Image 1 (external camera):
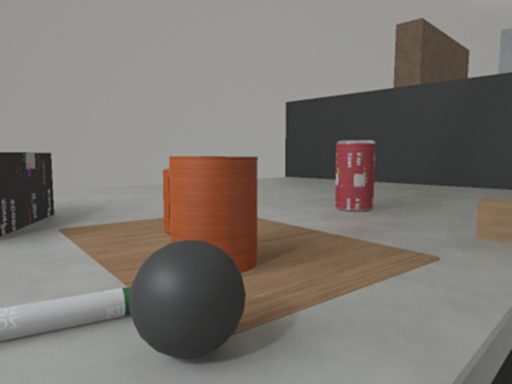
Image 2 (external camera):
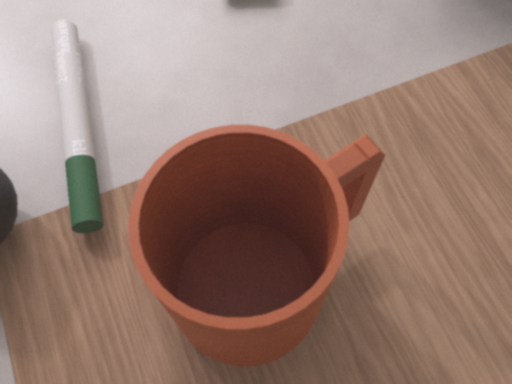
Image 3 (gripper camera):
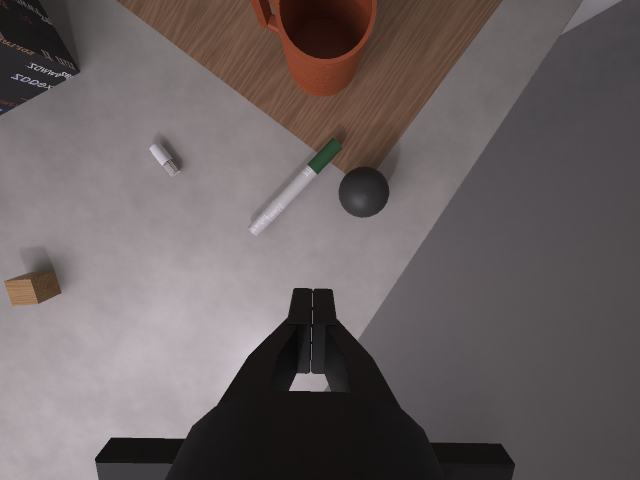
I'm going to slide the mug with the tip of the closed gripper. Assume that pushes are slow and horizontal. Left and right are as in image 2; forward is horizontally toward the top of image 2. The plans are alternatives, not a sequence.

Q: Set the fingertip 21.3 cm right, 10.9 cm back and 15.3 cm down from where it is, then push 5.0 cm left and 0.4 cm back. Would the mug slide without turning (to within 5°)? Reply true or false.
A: false

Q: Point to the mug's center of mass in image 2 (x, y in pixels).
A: (255, 256)

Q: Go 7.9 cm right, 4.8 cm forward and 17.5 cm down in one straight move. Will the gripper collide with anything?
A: No.

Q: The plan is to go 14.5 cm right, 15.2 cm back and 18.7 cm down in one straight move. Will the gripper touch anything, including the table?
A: Yes.

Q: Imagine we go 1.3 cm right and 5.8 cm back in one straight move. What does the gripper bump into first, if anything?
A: Nothing

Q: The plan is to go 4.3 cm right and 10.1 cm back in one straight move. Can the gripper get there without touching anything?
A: Yes

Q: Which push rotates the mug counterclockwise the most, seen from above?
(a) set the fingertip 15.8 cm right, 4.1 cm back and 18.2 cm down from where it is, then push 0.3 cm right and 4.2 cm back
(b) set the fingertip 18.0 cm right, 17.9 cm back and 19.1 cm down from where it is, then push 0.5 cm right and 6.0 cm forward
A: (b)
